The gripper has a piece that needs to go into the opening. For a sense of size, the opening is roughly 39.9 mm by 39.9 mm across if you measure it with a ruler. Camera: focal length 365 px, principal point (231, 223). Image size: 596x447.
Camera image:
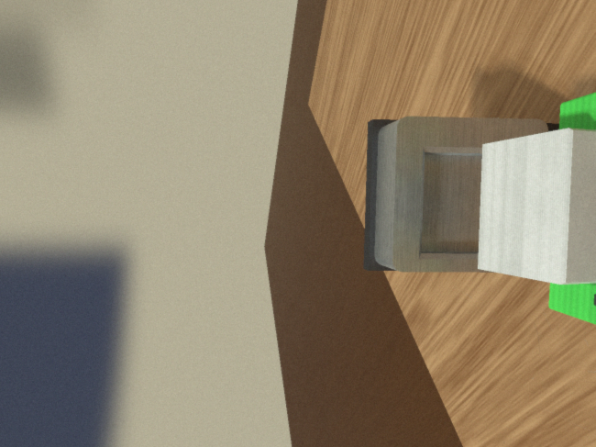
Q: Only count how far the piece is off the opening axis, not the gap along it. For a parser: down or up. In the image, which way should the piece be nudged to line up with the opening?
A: up
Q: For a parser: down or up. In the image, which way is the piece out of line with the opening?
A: down
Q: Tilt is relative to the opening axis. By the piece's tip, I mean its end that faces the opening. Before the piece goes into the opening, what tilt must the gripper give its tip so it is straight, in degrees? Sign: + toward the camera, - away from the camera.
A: -9.7°
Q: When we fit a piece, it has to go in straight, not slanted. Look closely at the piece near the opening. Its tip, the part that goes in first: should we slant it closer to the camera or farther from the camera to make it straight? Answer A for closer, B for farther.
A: B
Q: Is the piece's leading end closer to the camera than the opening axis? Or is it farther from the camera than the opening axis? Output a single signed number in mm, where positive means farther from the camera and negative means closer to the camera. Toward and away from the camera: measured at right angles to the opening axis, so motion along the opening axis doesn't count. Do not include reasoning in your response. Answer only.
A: -0.1
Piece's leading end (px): (528, 207)
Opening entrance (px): (475, 203)
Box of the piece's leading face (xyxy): [477, 146, 575, 266]
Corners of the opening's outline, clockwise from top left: (427, 151), (526, 153), (521, 254), (424, 254)
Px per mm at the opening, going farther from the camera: 2.5
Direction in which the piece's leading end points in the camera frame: [-0.21, -0.04, 0.98]
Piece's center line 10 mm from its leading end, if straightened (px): (556, 207)
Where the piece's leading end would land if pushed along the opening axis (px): (474, 207)
